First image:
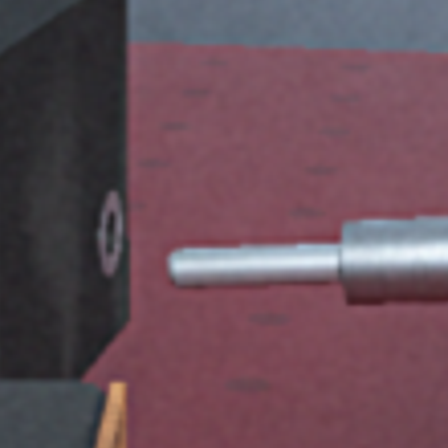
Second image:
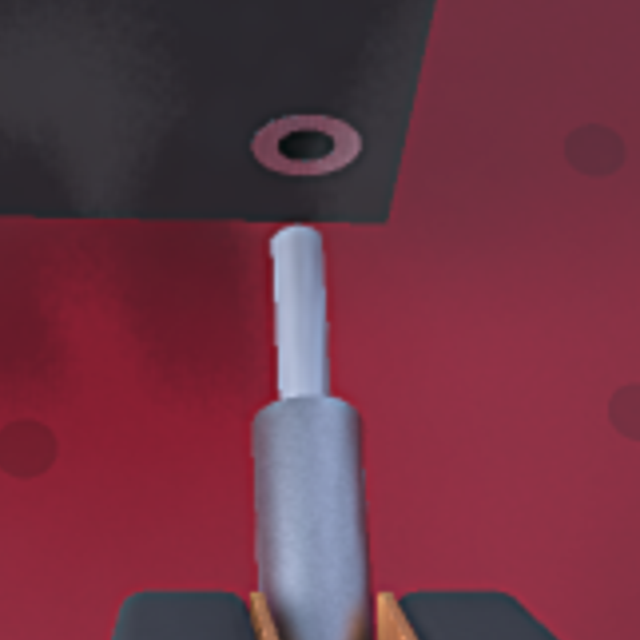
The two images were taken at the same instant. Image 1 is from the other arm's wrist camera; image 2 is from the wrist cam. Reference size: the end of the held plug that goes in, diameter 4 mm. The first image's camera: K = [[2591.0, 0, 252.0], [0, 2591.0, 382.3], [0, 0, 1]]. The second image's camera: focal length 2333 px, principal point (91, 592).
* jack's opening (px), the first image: (110, 233)
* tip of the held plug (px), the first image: (171, 269)
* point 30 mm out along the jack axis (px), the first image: (403, 252)
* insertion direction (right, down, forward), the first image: [-0.98, -0.07, 0.18]
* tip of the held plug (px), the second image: (297, 235)
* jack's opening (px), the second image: (306, 145)
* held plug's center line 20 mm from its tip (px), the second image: (307, 447)
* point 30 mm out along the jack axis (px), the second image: (311, 482)
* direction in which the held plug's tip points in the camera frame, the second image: [0.00, -0.88, 0.47]
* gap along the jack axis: 6.5 mm
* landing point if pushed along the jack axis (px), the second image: (296, 167)
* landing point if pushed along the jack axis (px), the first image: (109, 265)
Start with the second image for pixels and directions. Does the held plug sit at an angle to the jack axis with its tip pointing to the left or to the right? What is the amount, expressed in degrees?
2° left
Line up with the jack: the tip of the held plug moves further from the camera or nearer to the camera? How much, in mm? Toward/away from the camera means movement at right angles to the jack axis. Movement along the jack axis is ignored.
3.1 mm nearer
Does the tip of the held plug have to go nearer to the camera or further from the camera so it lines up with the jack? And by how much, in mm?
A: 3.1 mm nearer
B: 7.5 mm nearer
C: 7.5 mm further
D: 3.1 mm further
A
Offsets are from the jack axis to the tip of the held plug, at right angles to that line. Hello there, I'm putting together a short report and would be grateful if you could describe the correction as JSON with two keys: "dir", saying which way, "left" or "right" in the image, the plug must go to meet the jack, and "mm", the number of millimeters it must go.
{"dir": "right", "mm": 0.8}
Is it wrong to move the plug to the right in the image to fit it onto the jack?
No
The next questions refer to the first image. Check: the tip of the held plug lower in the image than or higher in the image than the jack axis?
lower
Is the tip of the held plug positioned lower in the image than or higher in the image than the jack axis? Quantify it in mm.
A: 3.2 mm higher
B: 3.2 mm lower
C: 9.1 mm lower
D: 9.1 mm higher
B
